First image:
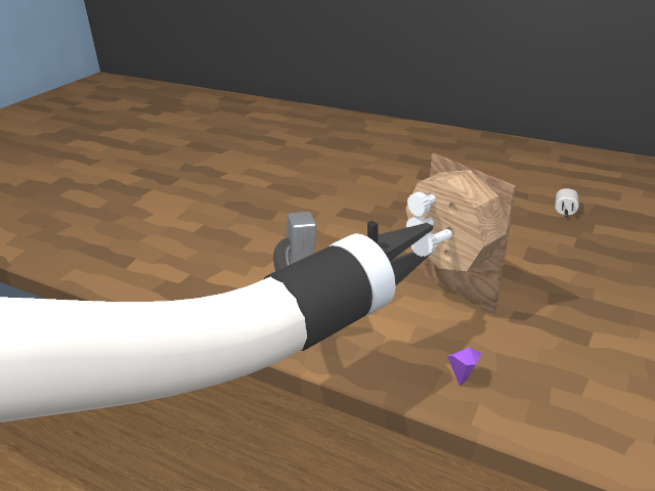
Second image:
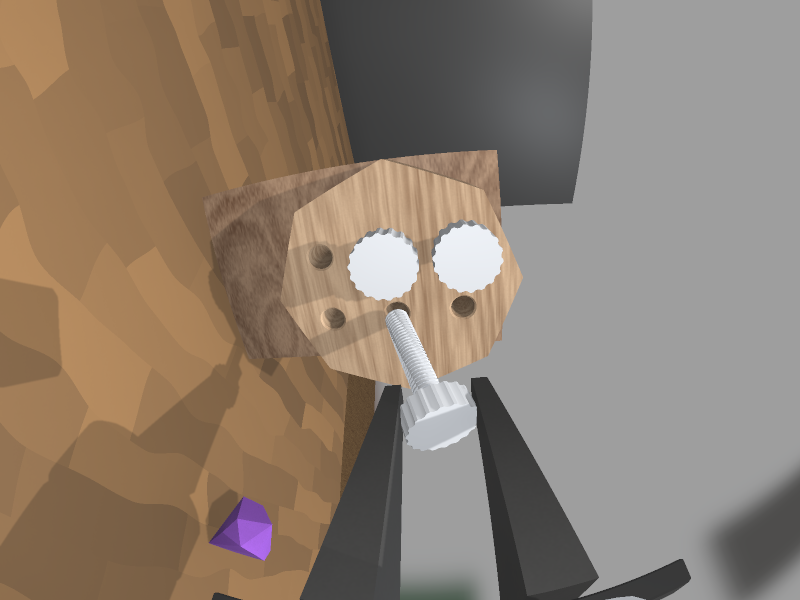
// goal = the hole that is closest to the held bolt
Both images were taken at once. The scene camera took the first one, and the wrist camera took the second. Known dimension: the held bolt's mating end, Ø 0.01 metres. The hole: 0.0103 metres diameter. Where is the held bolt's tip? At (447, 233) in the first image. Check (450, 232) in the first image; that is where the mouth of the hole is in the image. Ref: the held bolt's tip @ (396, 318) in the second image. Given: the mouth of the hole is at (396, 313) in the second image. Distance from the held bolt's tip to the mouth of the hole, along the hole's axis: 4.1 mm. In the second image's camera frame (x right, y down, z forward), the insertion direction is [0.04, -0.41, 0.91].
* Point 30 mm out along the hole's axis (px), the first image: (430, 242)
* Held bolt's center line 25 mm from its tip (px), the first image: (436, 238)
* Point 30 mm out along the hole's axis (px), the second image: (392, 351)
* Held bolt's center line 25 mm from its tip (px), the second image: (413, 358)
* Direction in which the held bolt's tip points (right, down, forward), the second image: [-0.26, -0.55, 0.80]
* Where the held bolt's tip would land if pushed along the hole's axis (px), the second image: (396, 313)
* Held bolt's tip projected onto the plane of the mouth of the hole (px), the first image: (450, 232)
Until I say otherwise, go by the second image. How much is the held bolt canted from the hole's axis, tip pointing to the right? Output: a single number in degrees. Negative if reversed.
-18
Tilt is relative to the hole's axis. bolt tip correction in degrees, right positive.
18
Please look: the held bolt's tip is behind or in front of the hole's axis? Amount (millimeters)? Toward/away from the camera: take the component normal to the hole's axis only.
Behind, 0.1 mm
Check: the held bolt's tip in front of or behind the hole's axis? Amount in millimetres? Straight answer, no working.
Behind, 0.1 mm
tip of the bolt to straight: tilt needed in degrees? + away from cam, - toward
+9°
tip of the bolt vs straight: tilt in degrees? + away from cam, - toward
-9°
